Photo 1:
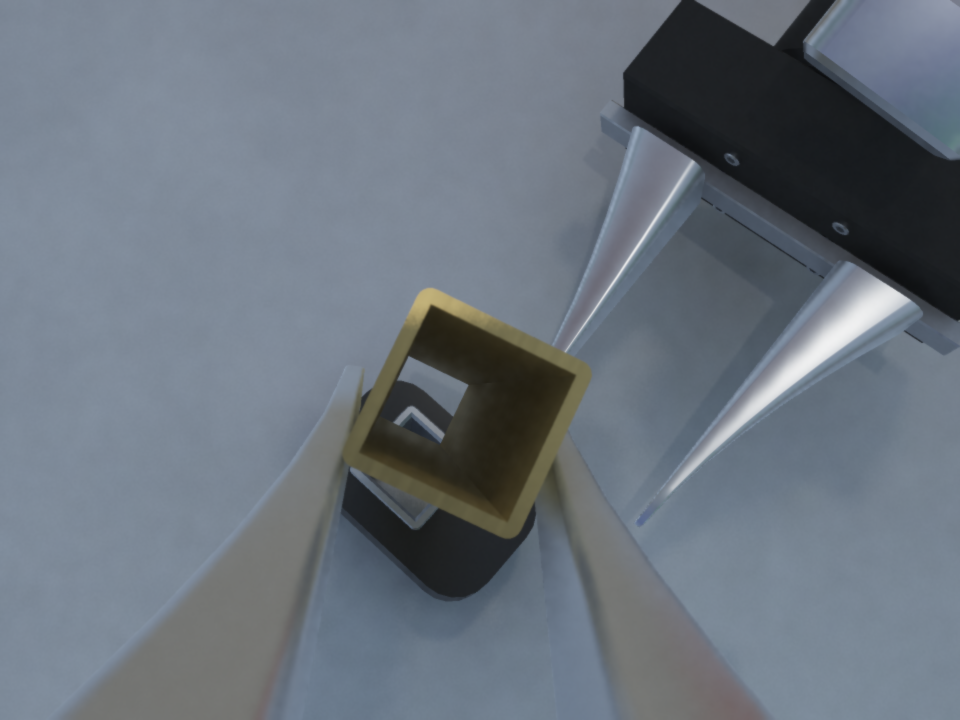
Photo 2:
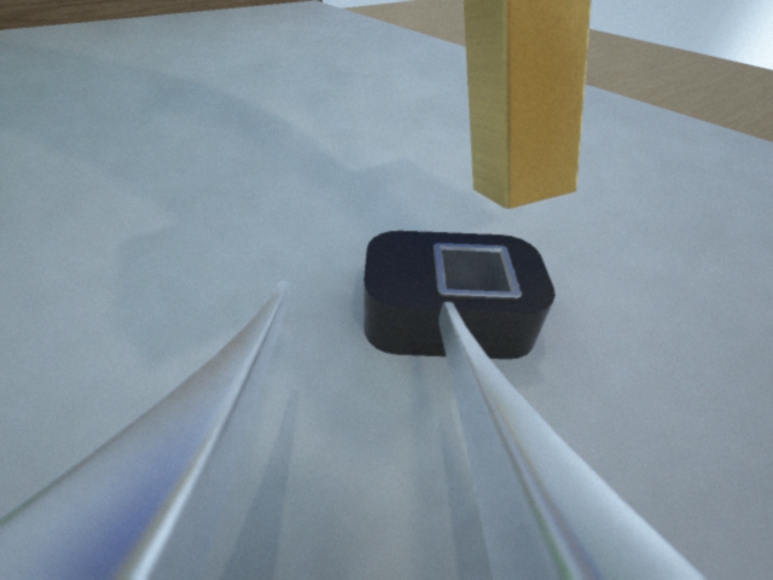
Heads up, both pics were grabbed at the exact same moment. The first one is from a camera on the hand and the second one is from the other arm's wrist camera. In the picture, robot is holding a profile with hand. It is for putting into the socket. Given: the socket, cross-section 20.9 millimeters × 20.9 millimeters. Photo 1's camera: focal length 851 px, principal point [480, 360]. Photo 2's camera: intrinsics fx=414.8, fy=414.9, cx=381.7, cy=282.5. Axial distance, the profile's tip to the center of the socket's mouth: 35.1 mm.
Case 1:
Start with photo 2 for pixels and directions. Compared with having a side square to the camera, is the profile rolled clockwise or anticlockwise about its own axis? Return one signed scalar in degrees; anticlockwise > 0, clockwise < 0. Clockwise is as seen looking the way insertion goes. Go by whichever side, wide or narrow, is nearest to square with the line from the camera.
31

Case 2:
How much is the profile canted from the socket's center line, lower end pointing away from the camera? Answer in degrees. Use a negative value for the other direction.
-8

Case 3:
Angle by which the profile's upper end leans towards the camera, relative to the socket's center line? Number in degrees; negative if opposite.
-8

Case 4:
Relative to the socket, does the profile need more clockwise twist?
Yes.

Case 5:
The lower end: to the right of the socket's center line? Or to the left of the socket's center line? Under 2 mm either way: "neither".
right

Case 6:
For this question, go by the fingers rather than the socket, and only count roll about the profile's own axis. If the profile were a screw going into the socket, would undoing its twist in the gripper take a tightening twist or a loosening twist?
It would take a loosening twist of 18 degrees.

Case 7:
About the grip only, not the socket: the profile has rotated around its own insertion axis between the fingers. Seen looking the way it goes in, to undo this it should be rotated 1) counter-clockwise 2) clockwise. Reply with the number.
1

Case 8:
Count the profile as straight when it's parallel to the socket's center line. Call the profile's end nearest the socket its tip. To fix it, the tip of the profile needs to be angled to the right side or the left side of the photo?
It needs to be angled to the left side.

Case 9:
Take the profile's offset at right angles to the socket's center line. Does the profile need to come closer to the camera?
No.

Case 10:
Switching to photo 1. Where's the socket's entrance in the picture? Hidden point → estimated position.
[413, 466]

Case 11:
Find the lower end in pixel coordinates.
[424, 400]

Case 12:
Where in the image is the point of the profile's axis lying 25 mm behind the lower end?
[428, 401]

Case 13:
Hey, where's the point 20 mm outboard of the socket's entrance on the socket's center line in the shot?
[415, 451]

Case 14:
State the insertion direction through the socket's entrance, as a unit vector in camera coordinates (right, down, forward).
[-0.09, 0.32, 0.94]

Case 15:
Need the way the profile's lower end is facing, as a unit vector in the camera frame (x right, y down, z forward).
[-0.10, 0.04, 0.99]

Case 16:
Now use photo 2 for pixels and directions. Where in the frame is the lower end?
[521, 189]

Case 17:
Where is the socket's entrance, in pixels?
[475, 267]

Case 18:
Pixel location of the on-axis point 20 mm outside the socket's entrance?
[486, 218]

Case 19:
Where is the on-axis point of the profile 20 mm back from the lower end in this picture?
[522, 110]

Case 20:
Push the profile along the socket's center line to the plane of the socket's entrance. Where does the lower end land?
[494, 285]

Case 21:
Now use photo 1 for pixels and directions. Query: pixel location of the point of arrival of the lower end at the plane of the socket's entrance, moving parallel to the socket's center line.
[420, 433]
